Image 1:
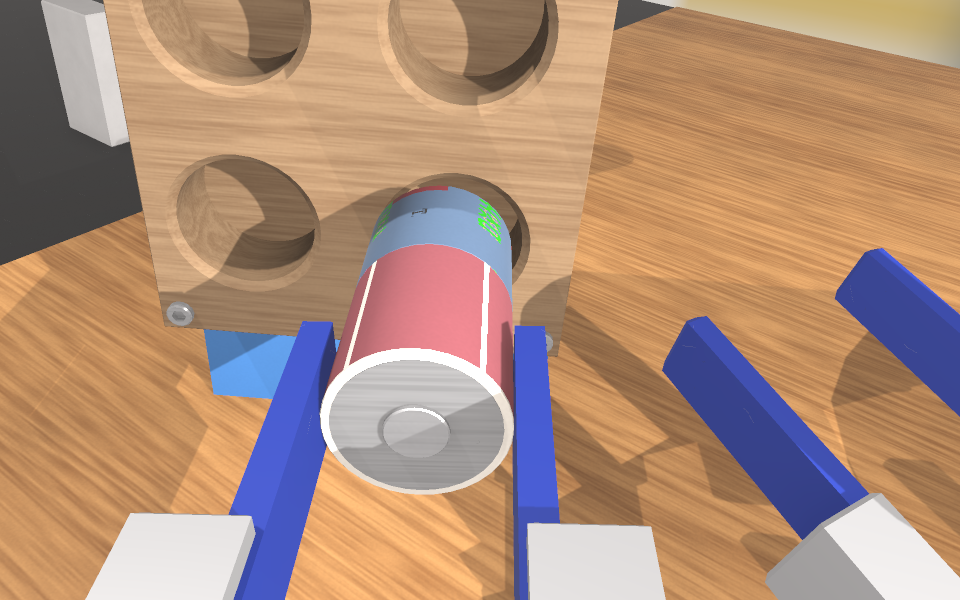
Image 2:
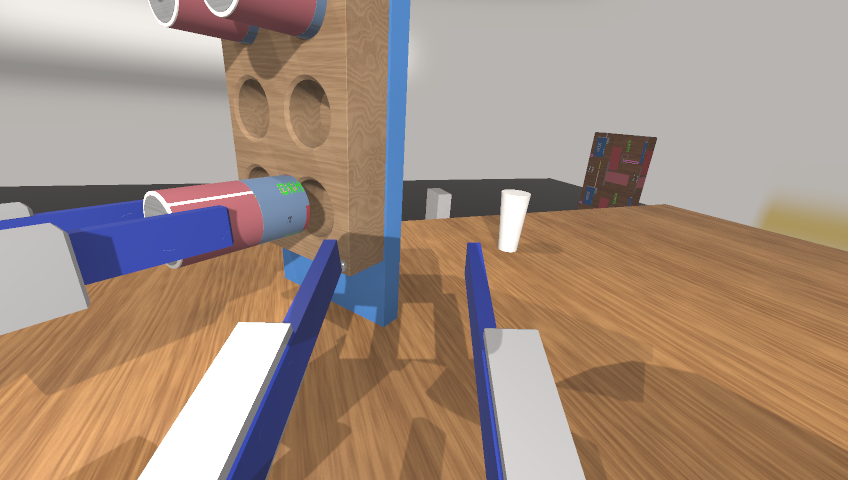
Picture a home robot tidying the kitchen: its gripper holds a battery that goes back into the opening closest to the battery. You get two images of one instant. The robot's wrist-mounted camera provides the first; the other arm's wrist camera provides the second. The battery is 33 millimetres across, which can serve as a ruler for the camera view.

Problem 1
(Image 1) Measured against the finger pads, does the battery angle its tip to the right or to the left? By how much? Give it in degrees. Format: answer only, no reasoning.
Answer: 0 degrees
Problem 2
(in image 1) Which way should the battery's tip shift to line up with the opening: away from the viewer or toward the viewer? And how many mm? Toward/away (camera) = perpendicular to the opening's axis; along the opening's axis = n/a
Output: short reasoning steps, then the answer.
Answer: Image 1: tip at (441,248), opening at (453,243)
Image 2: tip at (291,204), opening at (311,209)
Let g be the gap along the axis, d the offset away from image 1's camera, and s the offset to the right in image 1
s ≈ -2.7 mm
In image 1 it looks 1.5 mm out along the axis: 0.5 g + 0.87 d + 0.01 s = 1.5
In image 2 it looks 9.3 mm out along the axis: 0.81 g + 0.23 d - 0.53 s = 9.3
Solving: g = 11.0 mm, d = -4.6 mm
So: Away, 4.6 mm
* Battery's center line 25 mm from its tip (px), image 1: (433,308)
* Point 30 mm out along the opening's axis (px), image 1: (445,312)
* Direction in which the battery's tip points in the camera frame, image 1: [0.03, -0.56, 0.83]
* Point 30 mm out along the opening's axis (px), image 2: (262,220)
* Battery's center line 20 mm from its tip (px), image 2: (256,211)
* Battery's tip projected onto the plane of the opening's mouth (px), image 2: (308,200)
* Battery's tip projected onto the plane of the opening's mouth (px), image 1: (444,226)
